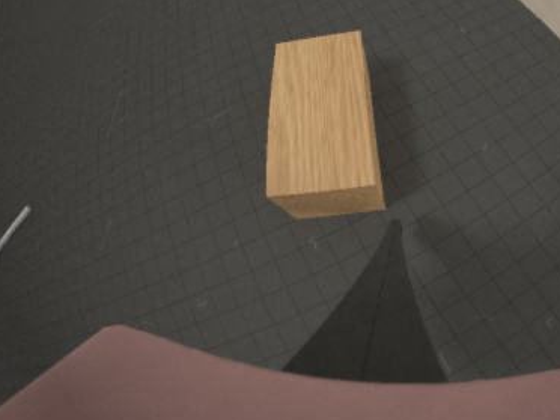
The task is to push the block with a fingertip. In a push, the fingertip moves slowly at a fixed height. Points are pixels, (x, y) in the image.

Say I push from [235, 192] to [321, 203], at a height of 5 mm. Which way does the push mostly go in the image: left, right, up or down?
right

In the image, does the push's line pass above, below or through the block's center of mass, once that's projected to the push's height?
Below it

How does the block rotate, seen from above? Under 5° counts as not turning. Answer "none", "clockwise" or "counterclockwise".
counterclockwise
